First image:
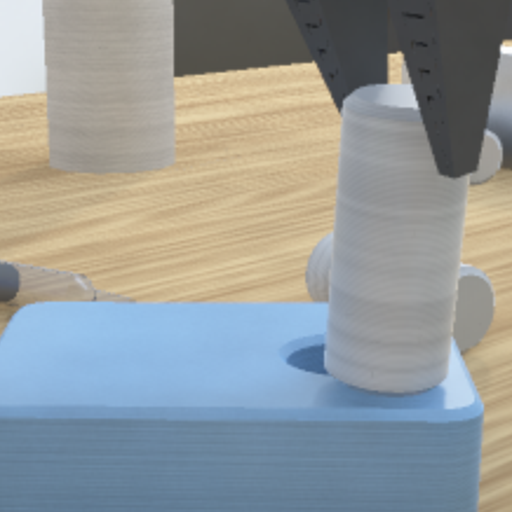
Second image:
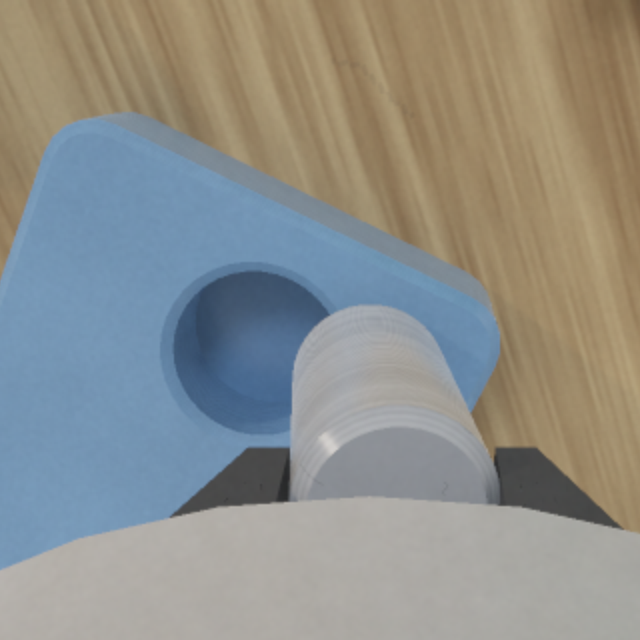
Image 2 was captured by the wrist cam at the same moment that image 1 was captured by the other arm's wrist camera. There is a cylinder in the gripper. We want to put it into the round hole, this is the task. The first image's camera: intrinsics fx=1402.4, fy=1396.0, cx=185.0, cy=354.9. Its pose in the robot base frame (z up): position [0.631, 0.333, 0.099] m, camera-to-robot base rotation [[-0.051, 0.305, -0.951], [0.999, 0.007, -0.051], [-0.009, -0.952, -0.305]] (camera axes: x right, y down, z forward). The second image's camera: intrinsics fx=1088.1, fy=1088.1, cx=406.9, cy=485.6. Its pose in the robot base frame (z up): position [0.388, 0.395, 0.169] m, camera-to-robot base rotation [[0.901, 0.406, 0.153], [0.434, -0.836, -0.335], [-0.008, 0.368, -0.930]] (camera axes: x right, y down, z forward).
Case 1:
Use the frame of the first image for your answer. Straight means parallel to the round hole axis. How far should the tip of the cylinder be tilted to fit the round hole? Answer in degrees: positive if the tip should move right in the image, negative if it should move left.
+2.8°
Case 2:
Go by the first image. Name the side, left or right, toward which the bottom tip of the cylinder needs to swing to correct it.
right
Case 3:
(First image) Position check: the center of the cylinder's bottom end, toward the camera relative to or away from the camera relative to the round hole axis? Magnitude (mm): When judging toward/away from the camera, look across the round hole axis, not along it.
Toward, 15 mm
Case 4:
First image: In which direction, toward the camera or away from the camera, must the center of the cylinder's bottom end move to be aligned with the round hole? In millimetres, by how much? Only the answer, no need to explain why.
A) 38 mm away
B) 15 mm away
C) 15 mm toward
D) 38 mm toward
B
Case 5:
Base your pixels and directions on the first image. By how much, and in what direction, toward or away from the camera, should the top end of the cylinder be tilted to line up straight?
4.8° away from the camera
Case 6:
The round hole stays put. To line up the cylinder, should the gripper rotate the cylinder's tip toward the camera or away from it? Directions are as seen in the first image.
Rotate the tip 4.8° toward the camera.
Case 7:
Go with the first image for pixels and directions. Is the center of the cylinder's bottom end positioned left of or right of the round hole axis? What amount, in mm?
Right, 6 mm
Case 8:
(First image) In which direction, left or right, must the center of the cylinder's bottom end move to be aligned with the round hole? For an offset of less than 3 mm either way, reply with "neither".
Left
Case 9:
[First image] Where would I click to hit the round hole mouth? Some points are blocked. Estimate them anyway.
(351, 353)
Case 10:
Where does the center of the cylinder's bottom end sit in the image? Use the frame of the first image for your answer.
(384, 375)
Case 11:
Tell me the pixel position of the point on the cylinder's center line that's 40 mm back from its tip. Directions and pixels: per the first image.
(405, 149)
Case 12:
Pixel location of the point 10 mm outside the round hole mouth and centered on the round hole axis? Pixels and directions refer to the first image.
(353, 301)
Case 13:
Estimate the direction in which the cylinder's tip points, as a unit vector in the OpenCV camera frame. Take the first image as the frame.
[-0.03, 0.92, 0.39]
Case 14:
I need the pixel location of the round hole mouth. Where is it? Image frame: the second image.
(256, 358)
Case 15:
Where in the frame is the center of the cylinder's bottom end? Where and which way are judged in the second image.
(369, 377)
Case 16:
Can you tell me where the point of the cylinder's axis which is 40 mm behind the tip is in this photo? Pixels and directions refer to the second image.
(390, 480)
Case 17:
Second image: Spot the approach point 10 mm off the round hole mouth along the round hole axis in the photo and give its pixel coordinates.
(245, 378)
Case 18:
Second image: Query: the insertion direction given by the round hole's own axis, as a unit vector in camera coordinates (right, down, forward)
[0.01, -0.37, 0.93]
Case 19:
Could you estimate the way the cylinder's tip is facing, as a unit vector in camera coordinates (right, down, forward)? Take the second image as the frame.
[-0.09, -0.37, 0.93]
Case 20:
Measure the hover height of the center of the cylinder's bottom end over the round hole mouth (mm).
1 mm
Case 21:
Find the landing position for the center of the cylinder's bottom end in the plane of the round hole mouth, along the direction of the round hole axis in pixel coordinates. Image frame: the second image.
(369, 375)
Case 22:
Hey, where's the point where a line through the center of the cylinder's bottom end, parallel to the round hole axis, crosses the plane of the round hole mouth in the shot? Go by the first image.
(384, 380)
